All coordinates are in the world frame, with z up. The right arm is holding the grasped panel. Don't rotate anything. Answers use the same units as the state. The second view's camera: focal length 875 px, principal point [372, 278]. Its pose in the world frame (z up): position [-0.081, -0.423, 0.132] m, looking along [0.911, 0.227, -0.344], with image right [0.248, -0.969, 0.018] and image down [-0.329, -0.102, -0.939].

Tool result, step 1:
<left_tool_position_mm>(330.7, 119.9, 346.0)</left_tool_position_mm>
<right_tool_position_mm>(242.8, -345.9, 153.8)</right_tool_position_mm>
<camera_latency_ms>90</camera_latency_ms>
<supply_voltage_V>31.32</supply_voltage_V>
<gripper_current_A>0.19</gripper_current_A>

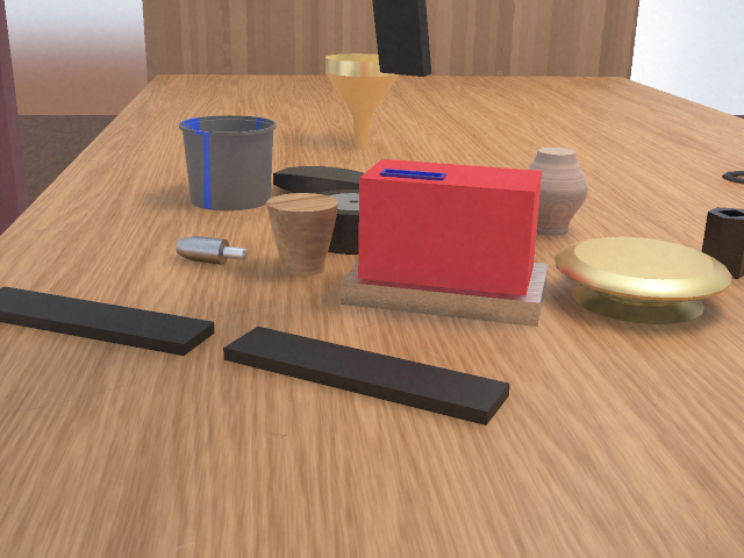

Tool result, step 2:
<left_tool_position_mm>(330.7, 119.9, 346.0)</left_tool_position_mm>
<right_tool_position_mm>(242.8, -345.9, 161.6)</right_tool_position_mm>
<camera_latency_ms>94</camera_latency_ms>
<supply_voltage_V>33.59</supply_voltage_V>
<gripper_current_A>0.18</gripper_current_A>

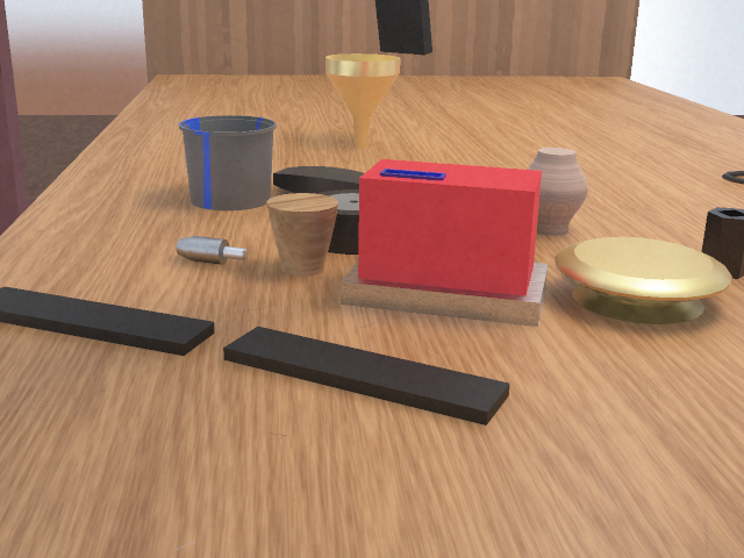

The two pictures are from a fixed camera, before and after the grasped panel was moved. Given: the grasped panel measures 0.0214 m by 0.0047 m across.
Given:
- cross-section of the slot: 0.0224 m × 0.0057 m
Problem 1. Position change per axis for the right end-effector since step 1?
(0.0, 0.0, 7.8)
